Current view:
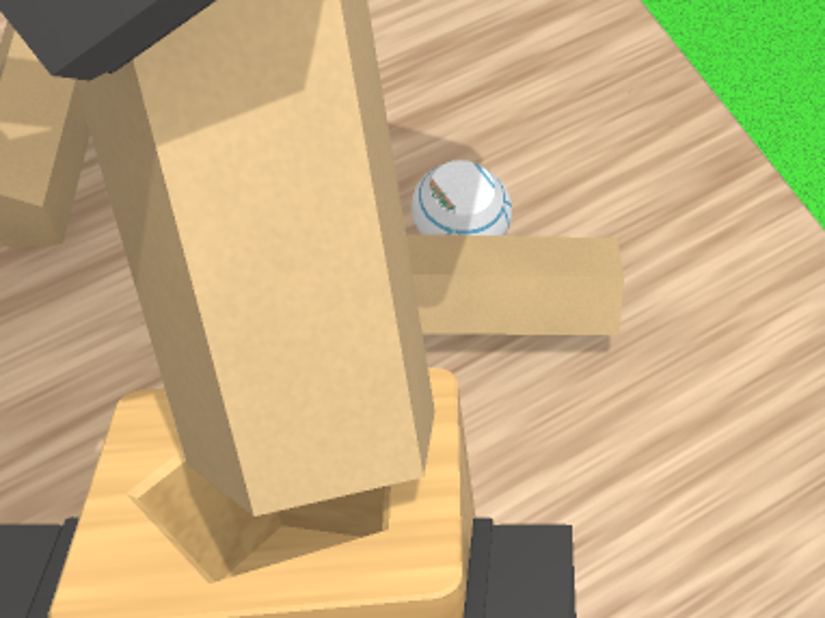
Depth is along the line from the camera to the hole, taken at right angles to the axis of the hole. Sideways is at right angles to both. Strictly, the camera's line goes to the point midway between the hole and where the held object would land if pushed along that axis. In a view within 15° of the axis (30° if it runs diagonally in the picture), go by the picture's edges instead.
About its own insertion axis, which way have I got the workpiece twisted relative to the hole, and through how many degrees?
Clockwise, through 2 degrees.
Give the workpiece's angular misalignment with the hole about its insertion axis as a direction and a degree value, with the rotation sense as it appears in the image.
clockwise 2 deg
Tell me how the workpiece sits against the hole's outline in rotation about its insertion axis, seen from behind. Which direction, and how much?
Clockwise, 2 degrees
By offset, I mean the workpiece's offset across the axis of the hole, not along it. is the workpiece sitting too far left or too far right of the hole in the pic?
too far right
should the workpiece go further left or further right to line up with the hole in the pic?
further left
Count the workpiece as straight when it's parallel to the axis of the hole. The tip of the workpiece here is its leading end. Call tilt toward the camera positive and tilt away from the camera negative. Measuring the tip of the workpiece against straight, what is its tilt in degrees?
+15°
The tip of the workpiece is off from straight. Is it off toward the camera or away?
toward
